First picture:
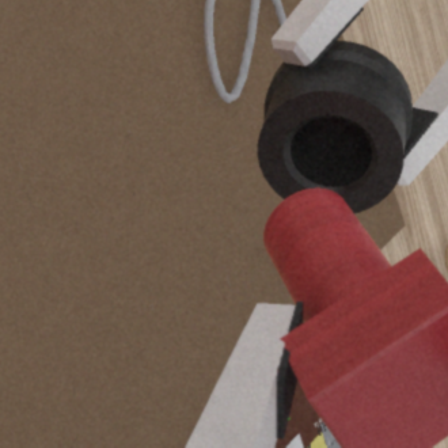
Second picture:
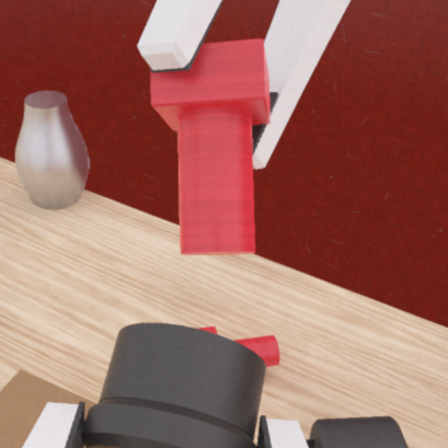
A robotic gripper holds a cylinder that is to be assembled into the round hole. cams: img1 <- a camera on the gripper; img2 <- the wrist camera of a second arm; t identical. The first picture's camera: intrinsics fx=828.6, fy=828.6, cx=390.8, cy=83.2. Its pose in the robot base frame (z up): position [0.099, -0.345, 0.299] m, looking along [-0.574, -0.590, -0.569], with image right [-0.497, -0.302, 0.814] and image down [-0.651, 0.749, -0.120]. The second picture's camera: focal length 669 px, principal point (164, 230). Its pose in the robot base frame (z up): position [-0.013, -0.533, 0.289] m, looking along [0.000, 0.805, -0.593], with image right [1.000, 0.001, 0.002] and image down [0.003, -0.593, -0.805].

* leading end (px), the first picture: (307, 227)
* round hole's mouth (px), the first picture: (330, 156)
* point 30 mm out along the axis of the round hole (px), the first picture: (314, 243)
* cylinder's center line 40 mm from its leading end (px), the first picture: (399, 374)
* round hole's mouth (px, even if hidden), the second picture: (190, 353)
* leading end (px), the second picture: (217, 253)
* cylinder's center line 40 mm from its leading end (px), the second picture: (213, 83)
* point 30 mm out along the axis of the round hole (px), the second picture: (218, 231)
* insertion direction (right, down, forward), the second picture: [-0.23, 0.86, -0.46]
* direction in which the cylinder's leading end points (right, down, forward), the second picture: [0.02, 1.00, -0.08]
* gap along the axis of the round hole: 25.1 mm
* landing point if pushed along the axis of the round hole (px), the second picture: (194, 356)
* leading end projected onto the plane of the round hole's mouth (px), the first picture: (321, 156)
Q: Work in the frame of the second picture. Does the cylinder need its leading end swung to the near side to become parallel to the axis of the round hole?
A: yes
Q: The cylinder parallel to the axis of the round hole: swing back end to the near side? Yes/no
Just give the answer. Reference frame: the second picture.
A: no
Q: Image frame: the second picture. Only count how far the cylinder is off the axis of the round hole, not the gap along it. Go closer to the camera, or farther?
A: Closer.
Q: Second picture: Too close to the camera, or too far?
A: Too far.
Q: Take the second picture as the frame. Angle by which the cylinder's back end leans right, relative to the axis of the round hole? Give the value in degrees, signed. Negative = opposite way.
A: -14
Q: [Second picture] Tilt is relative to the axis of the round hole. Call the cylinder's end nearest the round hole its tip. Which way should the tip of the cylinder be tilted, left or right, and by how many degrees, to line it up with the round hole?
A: Left, 14 degrees
